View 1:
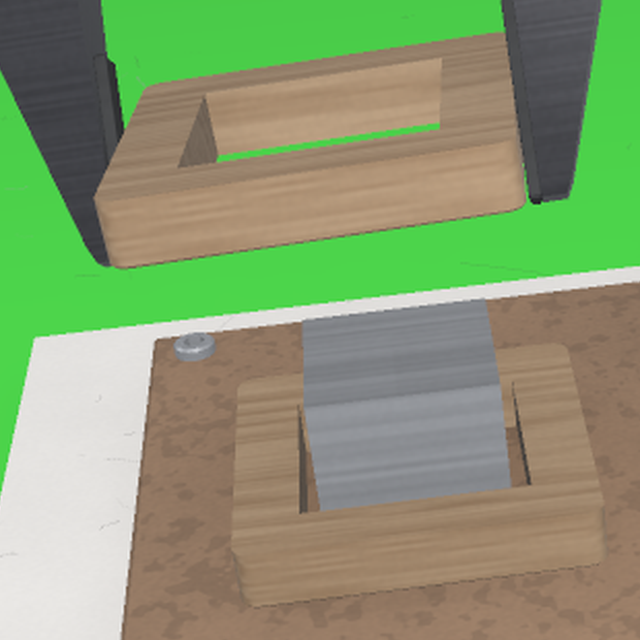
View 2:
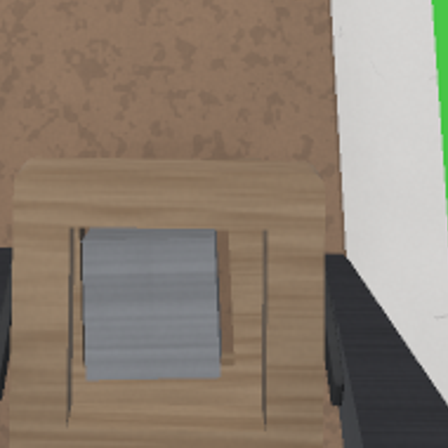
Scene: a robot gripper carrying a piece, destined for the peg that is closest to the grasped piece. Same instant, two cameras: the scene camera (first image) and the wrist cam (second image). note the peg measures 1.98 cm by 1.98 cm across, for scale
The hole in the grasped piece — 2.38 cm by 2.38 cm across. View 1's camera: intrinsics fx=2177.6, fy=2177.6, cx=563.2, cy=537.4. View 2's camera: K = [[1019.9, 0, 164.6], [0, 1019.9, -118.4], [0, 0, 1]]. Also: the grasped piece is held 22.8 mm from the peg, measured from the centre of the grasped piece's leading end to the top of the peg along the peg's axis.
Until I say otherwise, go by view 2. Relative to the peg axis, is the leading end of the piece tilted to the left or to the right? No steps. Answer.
Left
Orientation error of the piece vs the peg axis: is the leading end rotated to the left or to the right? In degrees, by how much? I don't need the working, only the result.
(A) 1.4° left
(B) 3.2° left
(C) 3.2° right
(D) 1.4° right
B
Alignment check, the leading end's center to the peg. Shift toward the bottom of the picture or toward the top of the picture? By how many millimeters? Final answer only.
Down, 6.4 mm
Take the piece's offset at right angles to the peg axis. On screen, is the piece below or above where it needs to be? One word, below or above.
above
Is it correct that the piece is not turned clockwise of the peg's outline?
No
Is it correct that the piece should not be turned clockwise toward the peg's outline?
Yes
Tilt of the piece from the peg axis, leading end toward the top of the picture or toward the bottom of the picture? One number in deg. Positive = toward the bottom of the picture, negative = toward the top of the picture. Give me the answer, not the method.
-5.0
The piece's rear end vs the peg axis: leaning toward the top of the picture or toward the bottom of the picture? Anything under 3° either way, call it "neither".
Down
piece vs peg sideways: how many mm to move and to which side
4.0 mm, left
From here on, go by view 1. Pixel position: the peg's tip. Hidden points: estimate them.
(398, 350)
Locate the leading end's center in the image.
(328, 175)
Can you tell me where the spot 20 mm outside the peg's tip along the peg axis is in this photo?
(374, 172)
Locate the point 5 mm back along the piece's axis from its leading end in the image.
(318, 125)
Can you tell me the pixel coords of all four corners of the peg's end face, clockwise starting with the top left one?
(302, 319), (485, 298), (500, 384), (303, 408)
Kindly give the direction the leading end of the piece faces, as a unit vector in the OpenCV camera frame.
[0.14, 0.88, 0.46]
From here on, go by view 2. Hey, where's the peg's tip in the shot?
(150, 308)
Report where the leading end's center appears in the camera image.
(167, 308)
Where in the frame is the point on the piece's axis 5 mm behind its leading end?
(167, 324)
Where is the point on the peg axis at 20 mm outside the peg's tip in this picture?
(138, 354)
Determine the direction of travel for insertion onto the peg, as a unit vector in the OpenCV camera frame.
[0.06, 0.12, 0.99]
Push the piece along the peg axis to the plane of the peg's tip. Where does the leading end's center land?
(177, 263)
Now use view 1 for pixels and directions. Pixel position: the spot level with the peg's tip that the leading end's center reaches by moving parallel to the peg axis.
(359, 384)
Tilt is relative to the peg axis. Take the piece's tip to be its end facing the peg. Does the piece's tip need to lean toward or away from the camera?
It needs to lean away from the camera.
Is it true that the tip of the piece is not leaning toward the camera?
No
